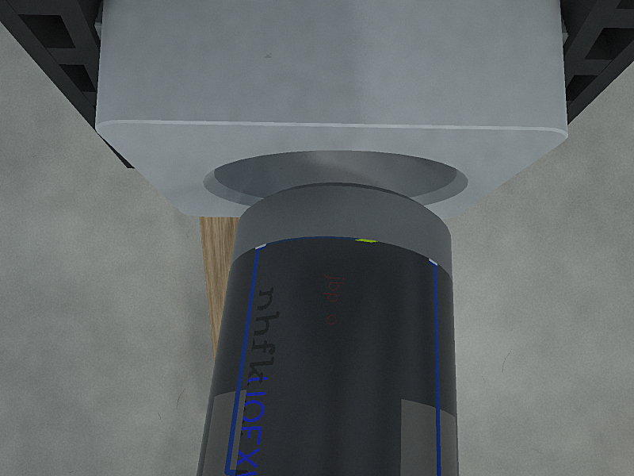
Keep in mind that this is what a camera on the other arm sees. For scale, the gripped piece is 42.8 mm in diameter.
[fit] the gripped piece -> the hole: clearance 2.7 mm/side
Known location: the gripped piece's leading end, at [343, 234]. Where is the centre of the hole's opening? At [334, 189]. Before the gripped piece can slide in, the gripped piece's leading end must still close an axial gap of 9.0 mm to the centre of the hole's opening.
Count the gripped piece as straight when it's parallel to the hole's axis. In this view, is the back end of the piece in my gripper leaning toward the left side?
Yes
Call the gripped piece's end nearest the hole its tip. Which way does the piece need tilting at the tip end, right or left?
Left
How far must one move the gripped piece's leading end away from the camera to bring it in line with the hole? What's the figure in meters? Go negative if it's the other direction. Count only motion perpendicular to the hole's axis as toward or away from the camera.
-0.0020
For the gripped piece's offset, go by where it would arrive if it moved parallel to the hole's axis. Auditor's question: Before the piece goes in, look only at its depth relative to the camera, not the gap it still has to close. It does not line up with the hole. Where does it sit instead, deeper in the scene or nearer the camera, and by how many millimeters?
Deeper in the scene, 2.0 mm
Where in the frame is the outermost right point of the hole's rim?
[454, 188]
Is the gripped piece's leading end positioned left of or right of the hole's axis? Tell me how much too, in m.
Right, 0.0017 m
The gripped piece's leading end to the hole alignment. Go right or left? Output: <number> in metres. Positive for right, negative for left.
-0.0017
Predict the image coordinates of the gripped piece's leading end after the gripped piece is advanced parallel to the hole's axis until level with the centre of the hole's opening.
[343, 191]
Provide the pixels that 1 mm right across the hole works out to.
4.9
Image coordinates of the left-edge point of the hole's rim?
[216, 189]
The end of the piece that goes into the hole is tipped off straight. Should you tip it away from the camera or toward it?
toward
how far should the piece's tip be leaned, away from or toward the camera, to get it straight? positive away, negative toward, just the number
-19°
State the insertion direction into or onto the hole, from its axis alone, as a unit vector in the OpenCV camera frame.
[0.01, -0.99, 0.15]
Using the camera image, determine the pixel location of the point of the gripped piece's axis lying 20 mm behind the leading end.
[337, 328]
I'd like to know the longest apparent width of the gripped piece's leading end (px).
192 px
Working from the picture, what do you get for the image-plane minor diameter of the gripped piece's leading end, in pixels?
90 px
